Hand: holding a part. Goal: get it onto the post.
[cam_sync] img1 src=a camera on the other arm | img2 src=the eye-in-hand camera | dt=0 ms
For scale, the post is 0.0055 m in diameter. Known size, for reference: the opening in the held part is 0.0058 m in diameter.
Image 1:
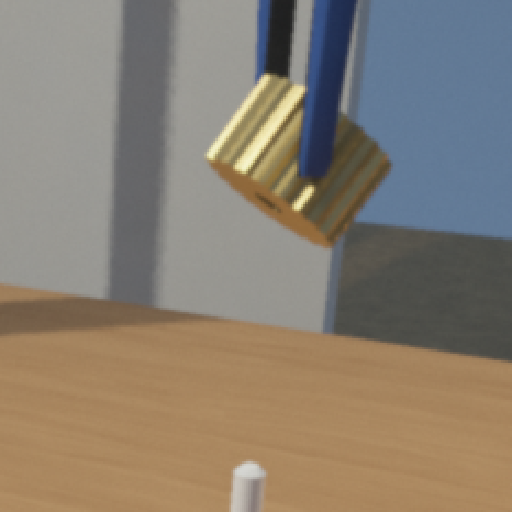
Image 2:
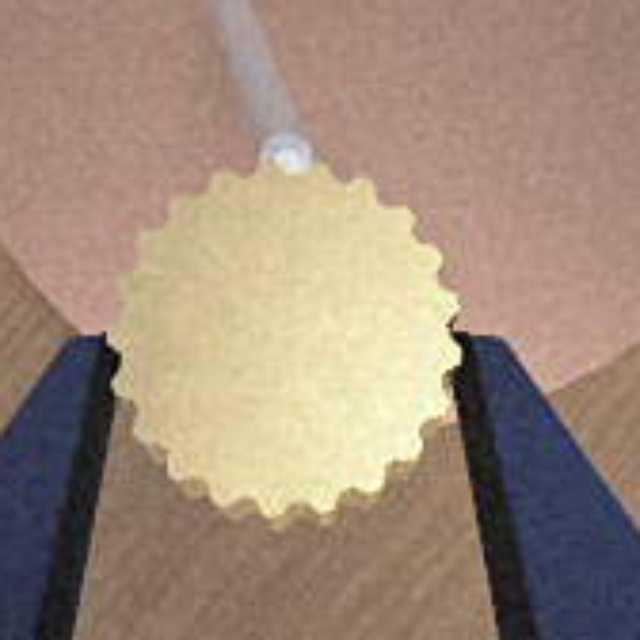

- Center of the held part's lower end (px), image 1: (268, 202)
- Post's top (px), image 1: (250, 465)
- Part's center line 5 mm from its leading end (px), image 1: (286, 178)
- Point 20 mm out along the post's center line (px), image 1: (261, 356)
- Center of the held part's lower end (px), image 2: (288, 363)
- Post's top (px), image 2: (287, 162)
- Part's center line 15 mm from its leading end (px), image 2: (283, 334)
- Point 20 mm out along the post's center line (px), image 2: (315, 239)
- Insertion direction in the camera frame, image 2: [-0.14, -0.26, 0.96]
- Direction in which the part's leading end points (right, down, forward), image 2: [0.02, 0.35, 0.94]
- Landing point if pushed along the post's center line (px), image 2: (229, 163)
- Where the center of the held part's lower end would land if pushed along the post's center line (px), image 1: (244, 454)
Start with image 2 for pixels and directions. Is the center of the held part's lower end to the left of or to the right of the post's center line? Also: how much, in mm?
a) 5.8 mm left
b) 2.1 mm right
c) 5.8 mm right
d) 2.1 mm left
a
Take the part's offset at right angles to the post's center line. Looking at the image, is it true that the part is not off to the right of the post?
Yes
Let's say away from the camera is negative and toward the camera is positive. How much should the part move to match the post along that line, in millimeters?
-2.0 mm
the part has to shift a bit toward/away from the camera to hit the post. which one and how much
away, 2.0 mm
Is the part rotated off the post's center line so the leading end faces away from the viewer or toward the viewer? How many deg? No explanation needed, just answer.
Away, 37°
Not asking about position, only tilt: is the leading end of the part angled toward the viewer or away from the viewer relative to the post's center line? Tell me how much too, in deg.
Away, 37°
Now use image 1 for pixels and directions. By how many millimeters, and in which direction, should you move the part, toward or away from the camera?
6.0 mm toward the camera
